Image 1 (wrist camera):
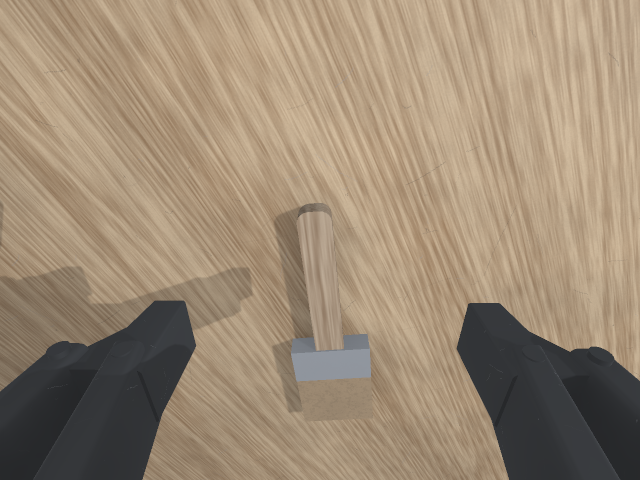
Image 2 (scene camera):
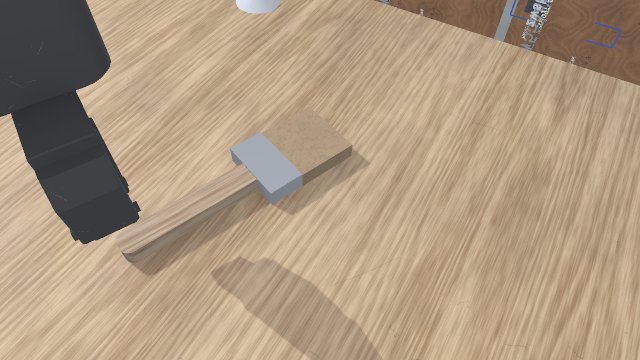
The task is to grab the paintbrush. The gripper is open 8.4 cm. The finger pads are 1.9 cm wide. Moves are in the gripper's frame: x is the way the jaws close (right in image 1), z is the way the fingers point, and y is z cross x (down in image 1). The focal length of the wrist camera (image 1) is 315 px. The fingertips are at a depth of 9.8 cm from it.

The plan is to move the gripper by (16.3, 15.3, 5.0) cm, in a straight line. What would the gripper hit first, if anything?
Nothing

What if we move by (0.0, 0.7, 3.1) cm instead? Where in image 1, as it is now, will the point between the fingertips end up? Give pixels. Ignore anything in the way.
(325, 285)

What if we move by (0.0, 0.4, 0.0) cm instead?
(325, 334)

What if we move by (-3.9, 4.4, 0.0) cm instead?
(221, 414)

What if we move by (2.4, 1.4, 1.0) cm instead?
(392, 337)

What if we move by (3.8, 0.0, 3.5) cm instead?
(419, 267)

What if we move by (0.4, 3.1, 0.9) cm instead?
(336, 371)
